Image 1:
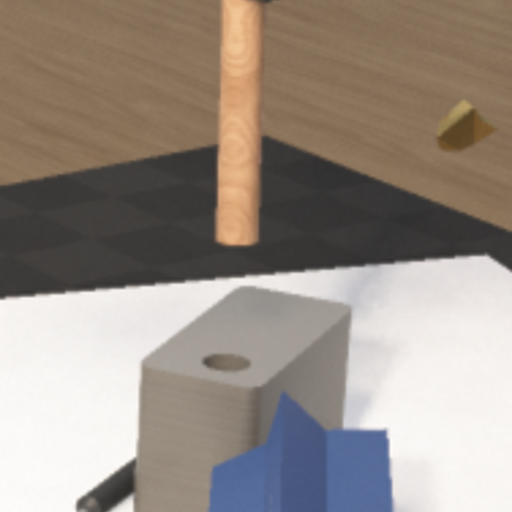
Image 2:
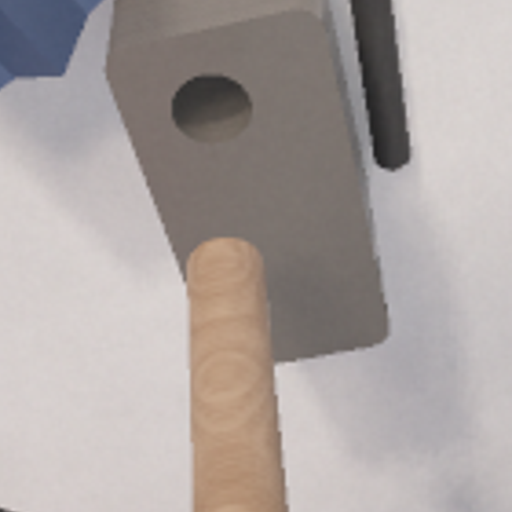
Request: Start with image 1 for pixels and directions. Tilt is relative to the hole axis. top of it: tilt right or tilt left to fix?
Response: right
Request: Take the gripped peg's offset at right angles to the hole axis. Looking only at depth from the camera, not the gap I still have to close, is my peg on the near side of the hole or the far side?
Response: It's on the far side.
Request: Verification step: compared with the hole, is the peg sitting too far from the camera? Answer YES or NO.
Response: YES
